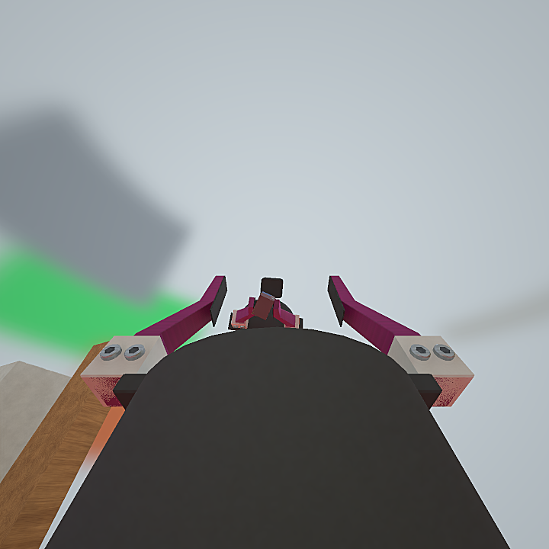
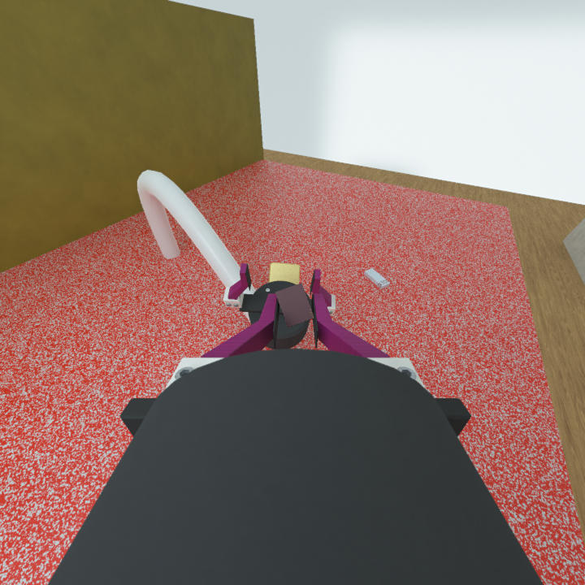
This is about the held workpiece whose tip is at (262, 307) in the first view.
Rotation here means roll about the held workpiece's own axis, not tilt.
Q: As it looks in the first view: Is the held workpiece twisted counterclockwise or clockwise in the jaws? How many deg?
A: clockwise, 20°
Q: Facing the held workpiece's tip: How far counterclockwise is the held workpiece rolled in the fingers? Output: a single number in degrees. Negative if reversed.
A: -20
